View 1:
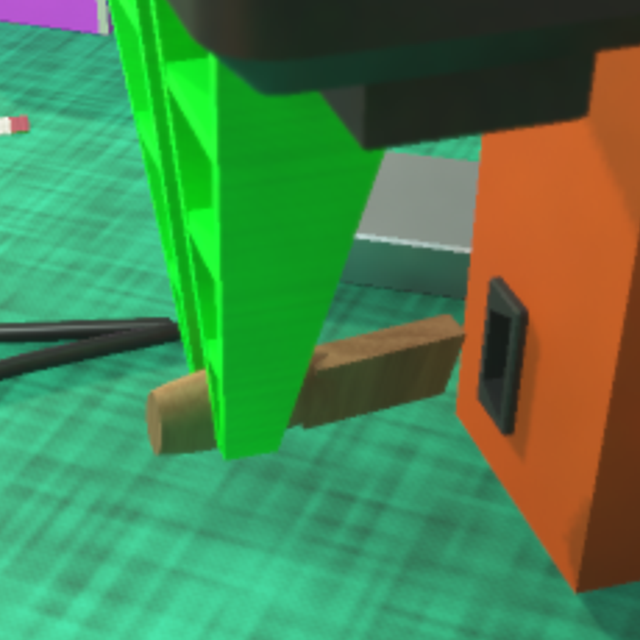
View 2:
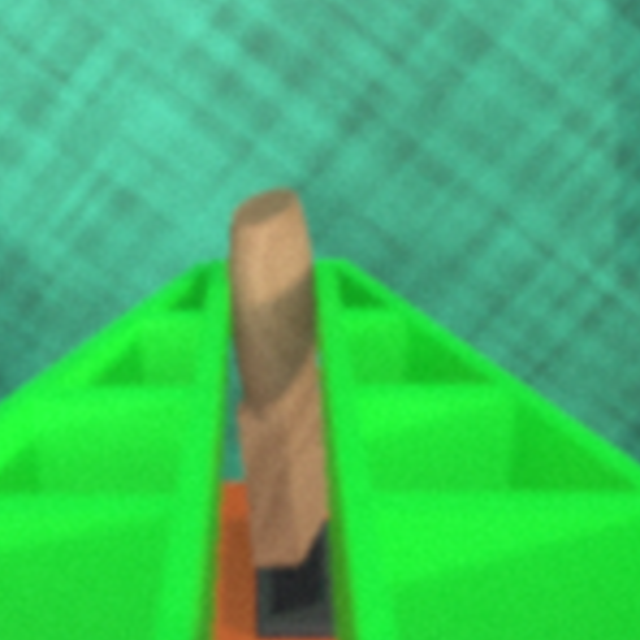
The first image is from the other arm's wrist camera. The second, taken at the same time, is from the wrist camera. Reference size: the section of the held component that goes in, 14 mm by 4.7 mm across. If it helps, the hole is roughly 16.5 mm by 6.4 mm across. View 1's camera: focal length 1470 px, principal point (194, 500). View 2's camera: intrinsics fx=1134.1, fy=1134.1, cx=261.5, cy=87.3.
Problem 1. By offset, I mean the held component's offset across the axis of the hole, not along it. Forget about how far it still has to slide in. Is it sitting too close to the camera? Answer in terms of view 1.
Yes

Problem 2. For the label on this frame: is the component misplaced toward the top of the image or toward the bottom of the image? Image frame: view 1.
Top

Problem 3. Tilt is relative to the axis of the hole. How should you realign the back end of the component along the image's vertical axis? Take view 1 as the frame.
Tilt it up

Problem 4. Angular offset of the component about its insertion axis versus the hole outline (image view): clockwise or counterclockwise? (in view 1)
clockwise

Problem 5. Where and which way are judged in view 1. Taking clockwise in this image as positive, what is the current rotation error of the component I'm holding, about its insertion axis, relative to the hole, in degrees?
+22.1°

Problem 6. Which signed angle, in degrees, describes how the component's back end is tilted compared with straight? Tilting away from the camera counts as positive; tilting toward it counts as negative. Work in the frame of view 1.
-2.9°
